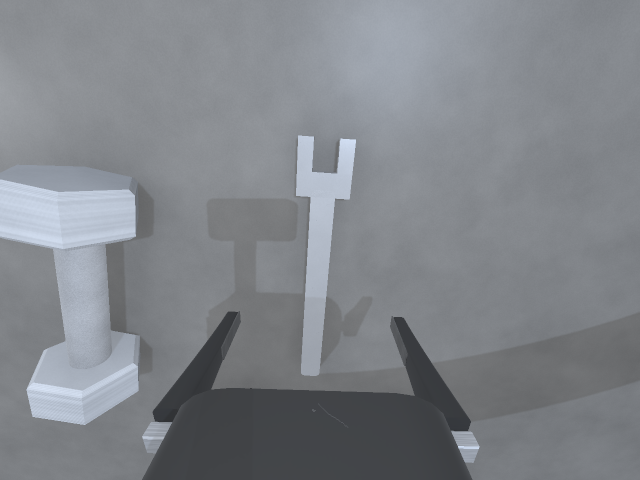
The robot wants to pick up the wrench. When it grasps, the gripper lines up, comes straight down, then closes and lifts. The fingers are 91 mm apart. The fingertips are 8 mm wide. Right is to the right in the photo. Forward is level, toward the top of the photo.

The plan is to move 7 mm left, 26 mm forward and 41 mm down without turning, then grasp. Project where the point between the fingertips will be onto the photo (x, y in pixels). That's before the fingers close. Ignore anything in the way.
(306, 252)

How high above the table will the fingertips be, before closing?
4 mm

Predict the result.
It's held firmly, and lifts cleanly.

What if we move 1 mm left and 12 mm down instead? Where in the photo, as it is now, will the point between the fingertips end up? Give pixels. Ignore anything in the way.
(313, 307)
